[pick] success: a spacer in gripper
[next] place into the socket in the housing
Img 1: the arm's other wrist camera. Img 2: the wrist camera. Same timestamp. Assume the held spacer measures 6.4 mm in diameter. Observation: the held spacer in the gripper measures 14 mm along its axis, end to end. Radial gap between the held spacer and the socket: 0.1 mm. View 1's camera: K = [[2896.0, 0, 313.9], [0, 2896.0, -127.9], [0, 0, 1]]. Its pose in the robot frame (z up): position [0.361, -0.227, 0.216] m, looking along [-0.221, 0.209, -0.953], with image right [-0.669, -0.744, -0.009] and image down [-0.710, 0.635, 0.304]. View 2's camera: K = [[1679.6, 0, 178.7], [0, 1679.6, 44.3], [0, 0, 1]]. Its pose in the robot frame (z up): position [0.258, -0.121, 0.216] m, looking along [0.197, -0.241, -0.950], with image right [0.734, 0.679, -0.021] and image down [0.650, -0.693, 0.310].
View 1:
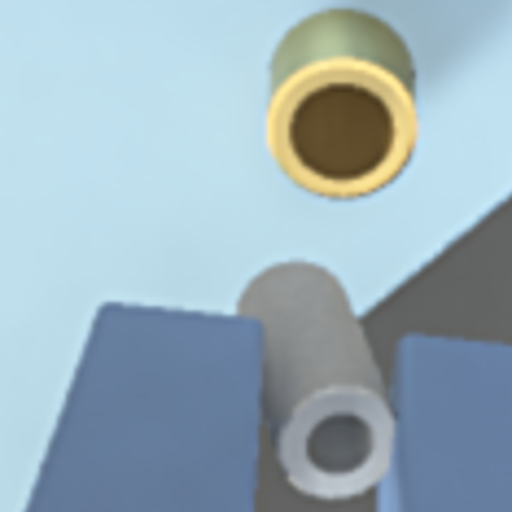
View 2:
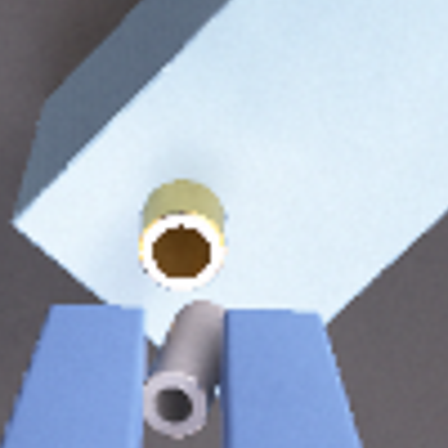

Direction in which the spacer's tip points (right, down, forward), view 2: [0.21, -0.30, 0.93]
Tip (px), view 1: [292, 313]
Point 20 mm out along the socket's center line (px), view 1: [342, 272]
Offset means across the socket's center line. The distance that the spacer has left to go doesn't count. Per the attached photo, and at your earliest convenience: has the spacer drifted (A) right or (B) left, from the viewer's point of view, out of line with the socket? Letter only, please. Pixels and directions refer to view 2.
A
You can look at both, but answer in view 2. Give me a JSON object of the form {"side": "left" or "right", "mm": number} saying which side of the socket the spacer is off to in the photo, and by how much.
{"side": "right", "mm": 2.5}
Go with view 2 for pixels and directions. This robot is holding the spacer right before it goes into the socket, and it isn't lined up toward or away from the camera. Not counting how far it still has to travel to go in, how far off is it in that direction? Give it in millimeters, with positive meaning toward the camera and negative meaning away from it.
+2.1 mm
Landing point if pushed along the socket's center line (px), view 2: [205, 236]
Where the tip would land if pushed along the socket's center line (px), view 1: [297, 158]
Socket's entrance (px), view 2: [181, 253]
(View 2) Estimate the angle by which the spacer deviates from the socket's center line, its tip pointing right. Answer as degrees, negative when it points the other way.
11
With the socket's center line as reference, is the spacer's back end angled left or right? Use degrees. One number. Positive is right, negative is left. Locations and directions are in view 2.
-11
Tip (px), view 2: [204, 330]
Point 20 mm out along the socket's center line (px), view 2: [177, 341]
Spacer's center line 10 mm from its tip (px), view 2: [183, 381]
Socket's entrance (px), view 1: [342, 132]
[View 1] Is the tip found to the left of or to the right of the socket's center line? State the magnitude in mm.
2.7 mm left
